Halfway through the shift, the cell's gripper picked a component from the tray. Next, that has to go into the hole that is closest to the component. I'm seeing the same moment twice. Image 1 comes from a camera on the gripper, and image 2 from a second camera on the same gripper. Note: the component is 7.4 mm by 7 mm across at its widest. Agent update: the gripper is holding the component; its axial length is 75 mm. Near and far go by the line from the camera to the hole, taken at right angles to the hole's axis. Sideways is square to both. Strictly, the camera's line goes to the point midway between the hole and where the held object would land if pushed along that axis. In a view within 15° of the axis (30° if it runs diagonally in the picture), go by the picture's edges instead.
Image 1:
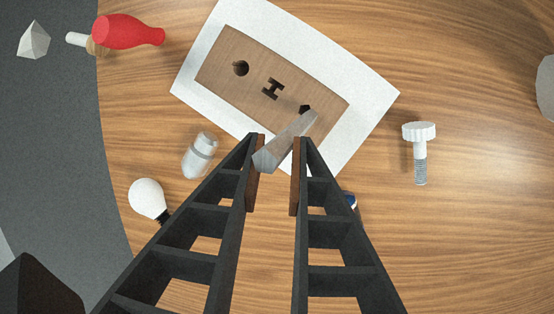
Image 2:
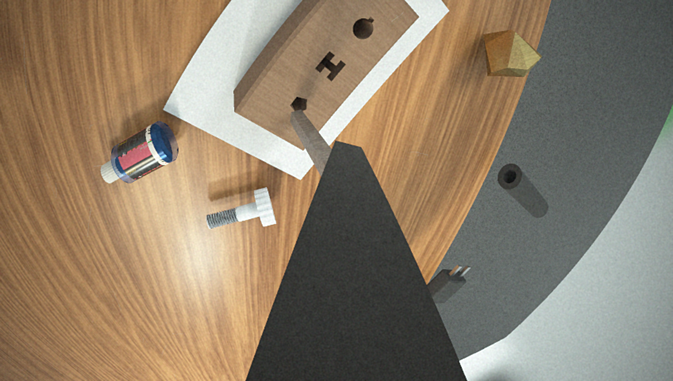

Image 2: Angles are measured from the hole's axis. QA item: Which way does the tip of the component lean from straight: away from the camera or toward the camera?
The tip leans 6.7° away from the camera.
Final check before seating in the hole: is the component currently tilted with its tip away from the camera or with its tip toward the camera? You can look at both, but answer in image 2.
It is tilted with its tip 6.7° away from the camera.
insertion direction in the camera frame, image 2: [-0.30, -0.60, 0.74]
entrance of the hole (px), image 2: (299, 104)
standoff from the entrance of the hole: 5.1 mm
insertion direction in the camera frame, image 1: [0.17, -0.32, 0.93]
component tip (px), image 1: (311, 115)
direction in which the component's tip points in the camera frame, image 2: [-0.31, -0.50, 0.81]
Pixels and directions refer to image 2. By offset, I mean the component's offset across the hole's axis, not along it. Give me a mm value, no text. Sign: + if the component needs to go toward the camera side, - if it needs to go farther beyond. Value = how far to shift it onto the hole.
2.7
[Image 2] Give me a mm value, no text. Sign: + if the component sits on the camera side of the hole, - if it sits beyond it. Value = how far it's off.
-2.7
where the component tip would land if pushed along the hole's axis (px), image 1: (311, 113)
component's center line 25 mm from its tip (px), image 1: (302, 124)
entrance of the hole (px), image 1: (305, 110)
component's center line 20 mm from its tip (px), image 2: (307, 132)
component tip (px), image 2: (297, 117)
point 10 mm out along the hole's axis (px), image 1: (303, 113)
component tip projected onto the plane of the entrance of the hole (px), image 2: (295, 112)
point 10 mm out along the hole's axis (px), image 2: (304, 113)
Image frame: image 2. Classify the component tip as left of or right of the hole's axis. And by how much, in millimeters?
3.3 mm left
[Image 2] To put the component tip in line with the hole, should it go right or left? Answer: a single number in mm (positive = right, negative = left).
3.3
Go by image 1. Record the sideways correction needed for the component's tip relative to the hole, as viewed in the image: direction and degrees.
Left, 7.2°
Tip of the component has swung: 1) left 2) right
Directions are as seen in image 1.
2
